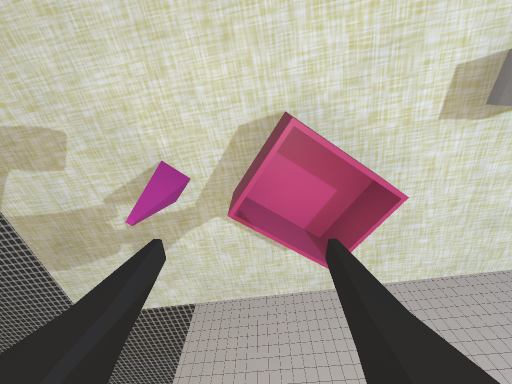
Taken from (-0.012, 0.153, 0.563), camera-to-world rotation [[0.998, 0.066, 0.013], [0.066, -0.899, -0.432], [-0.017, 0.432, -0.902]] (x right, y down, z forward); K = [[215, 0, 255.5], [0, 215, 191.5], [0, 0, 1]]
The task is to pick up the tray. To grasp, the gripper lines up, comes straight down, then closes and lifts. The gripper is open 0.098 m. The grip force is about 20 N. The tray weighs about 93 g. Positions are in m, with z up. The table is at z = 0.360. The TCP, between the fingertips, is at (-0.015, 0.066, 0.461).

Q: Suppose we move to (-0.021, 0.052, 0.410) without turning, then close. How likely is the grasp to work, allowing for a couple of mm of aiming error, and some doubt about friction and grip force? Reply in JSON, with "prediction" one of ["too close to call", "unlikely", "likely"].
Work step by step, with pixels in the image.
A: Open fingertips: (183, 220) and (299, 220)
Their height above the table: 0.050 m
Way in: clear.
Between the pads: nothing. They close 0.002 m short of it.
Answer: {"prediction": "unlikely"}

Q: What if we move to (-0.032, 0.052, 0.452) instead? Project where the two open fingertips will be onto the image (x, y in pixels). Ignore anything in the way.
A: (147, 254) and (293, 253)
